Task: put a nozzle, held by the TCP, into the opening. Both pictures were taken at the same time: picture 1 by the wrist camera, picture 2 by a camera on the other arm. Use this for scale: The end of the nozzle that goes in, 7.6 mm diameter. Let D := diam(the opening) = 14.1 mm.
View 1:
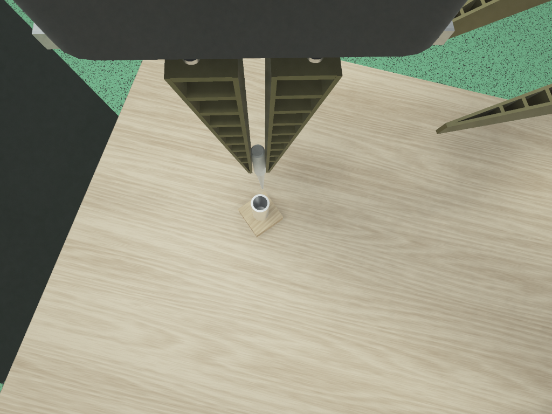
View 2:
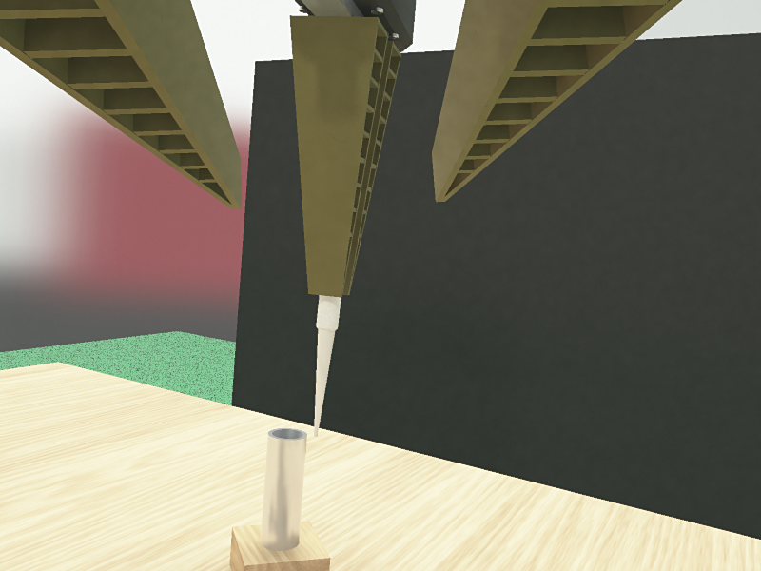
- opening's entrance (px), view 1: (260, 203)
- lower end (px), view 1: (262, 188)
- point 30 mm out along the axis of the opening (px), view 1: (259, 195)
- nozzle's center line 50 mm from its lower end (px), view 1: (260, 169)
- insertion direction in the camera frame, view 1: [-0.04, 0.23, 0.97]
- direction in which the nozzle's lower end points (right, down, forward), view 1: [-0.01, 0.24, 0.97]
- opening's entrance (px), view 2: (287, 433)
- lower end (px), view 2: (315, 436)
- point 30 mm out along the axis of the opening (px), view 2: (292, 369)
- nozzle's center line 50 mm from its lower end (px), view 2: (327, 325)
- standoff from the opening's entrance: 1.8 mm
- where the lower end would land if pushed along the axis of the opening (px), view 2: (315, 440)
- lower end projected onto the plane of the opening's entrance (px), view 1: (262, 189)
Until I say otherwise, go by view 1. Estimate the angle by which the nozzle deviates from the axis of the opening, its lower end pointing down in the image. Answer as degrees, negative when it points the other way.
0.7
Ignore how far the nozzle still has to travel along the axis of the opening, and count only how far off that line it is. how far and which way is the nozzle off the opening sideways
2.2 mm right
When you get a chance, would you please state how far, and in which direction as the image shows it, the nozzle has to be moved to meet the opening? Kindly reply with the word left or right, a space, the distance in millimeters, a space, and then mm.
left 2.2 mm
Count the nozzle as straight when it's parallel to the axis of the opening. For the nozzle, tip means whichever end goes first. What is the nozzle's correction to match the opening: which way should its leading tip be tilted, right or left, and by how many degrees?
Left, 2.1 degrees
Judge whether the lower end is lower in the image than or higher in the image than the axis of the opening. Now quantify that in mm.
higher, 14.2 mm
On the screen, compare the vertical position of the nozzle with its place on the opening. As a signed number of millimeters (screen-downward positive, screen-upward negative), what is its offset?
-14.2 mm
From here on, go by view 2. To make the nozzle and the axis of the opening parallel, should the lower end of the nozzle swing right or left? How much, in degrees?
right, 1.4°
